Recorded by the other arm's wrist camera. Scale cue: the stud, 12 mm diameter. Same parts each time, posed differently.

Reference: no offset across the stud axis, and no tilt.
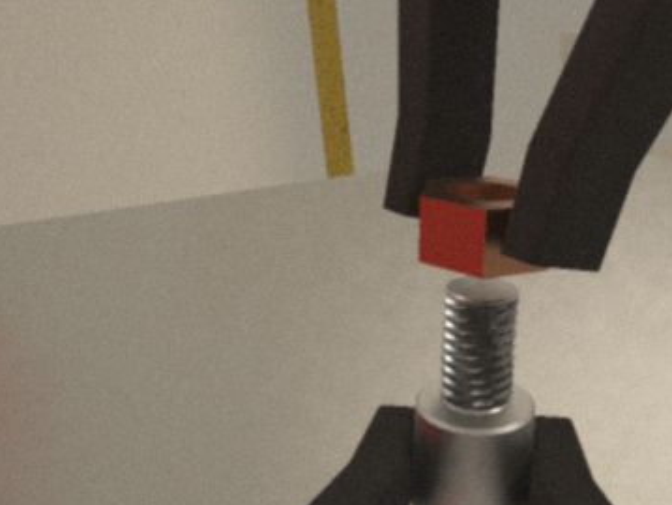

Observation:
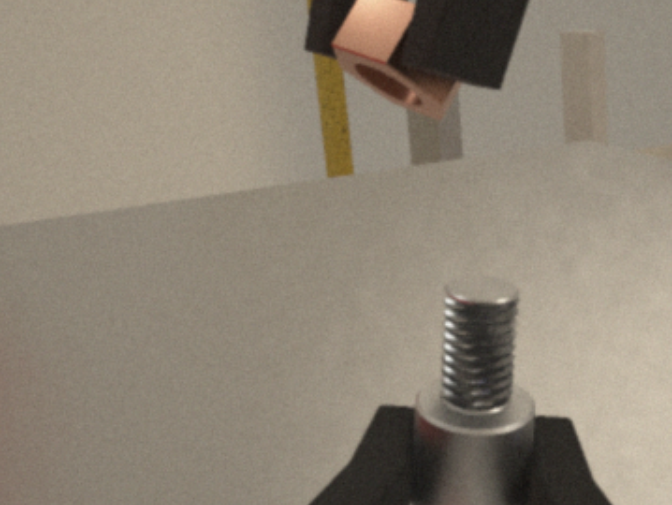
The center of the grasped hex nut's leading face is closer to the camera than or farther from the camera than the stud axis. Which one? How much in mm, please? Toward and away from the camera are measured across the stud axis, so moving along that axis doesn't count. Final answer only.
farther, 11 mm
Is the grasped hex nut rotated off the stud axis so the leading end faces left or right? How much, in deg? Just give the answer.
left, 26 degrees

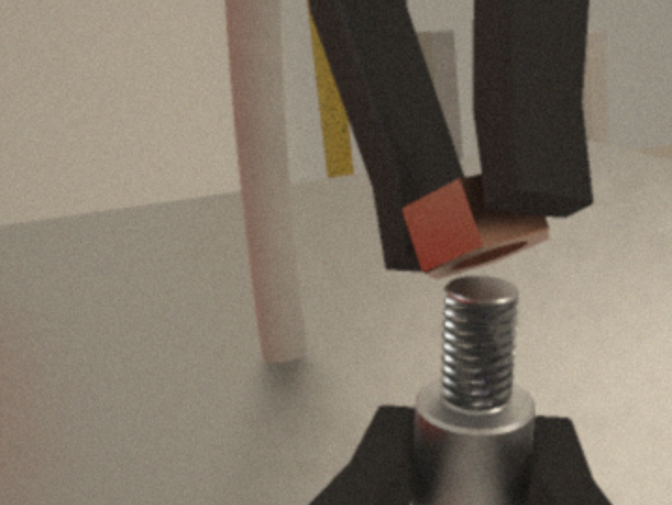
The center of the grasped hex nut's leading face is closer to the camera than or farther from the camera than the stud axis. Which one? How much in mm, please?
closer, 2 mm
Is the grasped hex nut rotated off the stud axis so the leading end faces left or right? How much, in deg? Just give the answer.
right, 23 degrees
